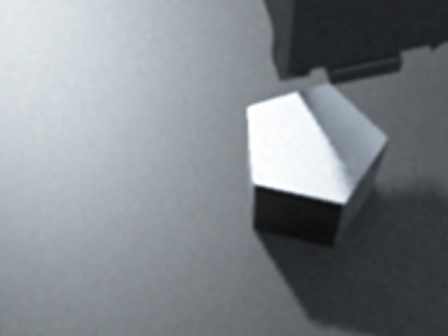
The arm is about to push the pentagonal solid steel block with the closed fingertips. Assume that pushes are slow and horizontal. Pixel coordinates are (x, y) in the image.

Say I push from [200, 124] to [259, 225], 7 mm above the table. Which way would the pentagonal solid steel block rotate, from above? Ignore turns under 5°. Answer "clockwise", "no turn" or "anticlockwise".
anticlockwise
